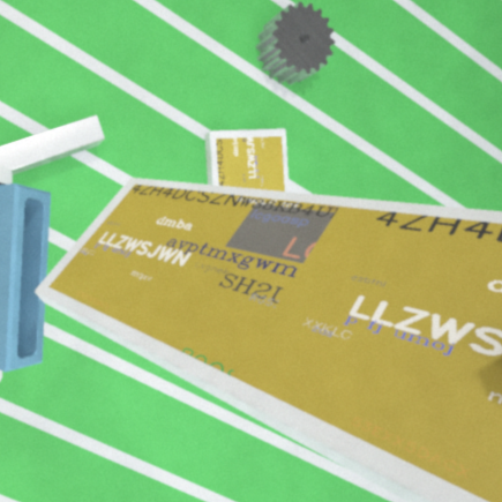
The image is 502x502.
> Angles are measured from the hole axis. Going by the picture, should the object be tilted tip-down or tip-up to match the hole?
tip-down
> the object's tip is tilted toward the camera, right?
no
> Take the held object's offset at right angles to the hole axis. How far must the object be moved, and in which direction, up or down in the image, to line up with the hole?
15.9 mm down
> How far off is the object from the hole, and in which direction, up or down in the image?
15.9 mm up
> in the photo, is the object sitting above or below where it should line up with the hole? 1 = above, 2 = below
1
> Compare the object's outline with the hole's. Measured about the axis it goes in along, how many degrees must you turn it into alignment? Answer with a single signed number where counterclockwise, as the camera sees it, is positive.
+38 degrees
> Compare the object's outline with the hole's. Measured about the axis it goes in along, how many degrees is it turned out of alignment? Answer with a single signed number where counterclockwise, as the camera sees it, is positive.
-38 degrees
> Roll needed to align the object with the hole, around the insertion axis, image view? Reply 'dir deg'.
ccw 38
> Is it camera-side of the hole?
No.
